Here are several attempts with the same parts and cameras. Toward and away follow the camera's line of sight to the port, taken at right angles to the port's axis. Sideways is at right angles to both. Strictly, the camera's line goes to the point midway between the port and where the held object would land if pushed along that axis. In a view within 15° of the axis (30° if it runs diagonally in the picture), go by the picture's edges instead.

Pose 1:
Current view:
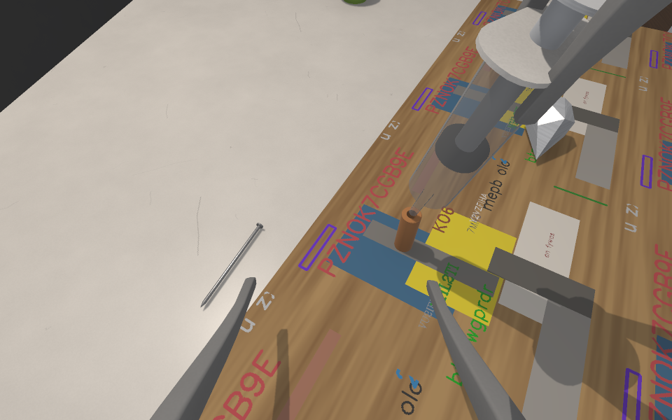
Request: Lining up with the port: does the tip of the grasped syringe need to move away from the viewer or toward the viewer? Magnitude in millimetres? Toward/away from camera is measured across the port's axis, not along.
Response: Away, 1.3 mm
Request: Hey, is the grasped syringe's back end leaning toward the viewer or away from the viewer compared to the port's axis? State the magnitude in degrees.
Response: Toward, 5°

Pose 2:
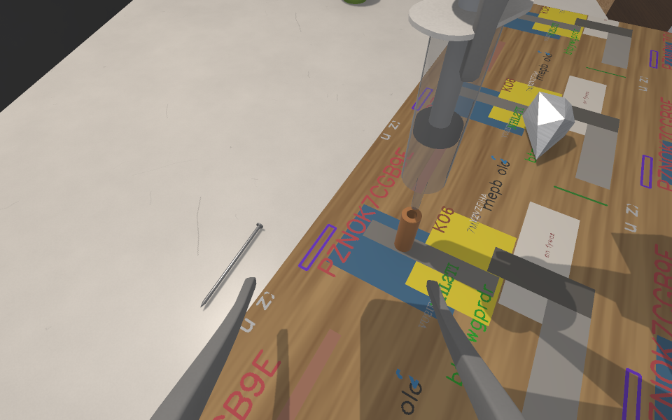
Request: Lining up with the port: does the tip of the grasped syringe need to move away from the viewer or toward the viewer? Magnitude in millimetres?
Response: Toward, 4.7 mm
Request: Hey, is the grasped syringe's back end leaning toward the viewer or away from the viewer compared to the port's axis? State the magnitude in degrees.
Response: 0°

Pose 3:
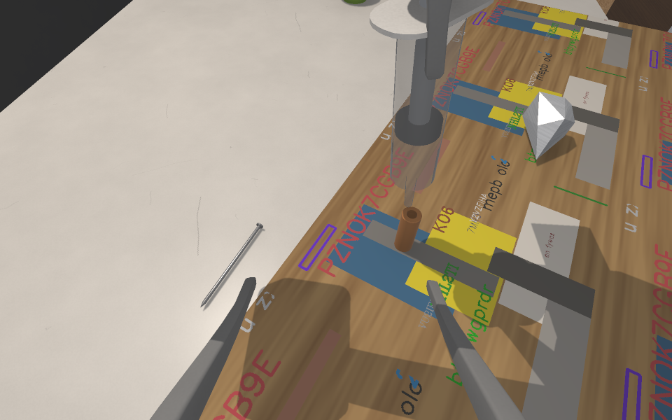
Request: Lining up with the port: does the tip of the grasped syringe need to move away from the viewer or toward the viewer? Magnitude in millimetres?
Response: Toward, 4.9 mm

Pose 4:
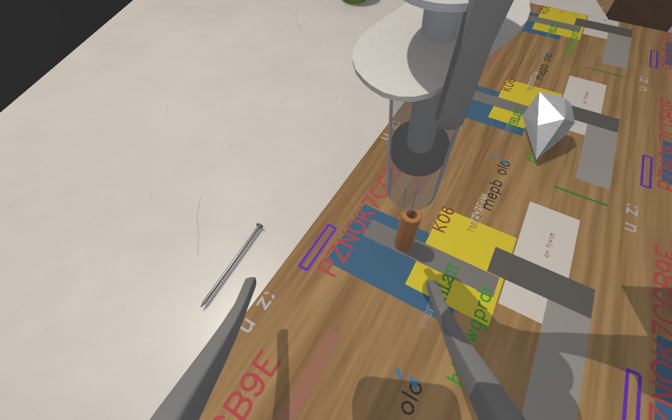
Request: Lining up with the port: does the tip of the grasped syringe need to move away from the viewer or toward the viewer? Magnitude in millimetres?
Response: Away, 8.5 mm
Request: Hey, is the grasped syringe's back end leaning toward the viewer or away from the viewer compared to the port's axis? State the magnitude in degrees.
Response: Toward, 15°

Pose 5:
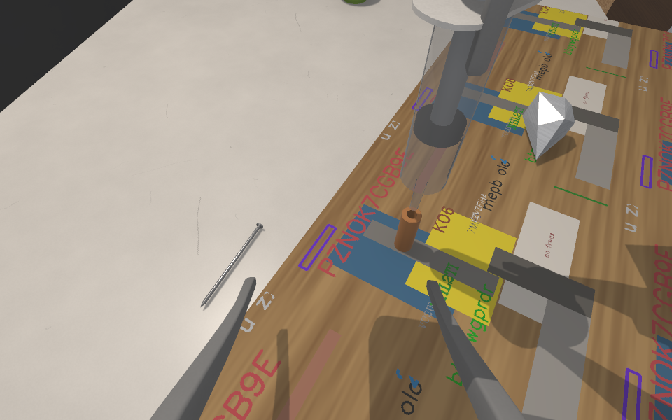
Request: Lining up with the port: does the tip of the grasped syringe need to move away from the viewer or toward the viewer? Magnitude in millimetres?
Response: 0.0 mm
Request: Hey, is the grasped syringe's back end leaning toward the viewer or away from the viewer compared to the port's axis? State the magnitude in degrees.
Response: 0°

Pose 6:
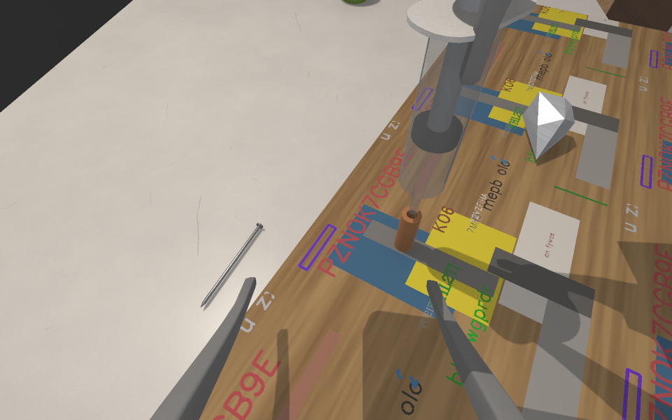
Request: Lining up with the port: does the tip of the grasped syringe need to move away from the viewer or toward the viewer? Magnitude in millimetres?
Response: 0.0 mm
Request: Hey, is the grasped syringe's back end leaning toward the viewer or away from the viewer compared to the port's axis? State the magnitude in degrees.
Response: 0°

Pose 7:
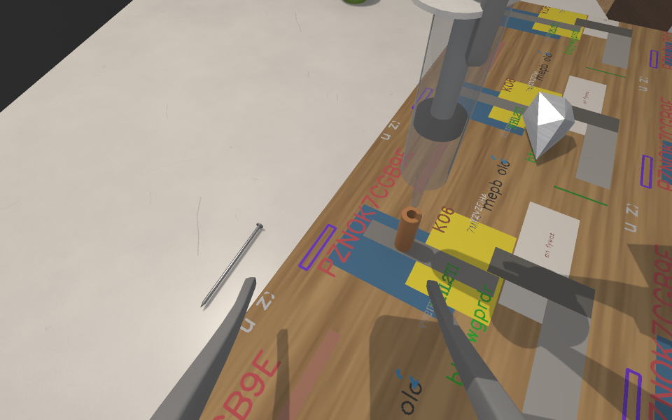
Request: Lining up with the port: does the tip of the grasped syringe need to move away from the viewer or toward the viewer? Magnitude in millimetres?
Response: Toward, 0.1 mm
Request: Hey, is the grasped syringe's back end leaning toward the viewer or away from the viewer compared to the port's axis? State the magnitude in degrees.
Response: 0°
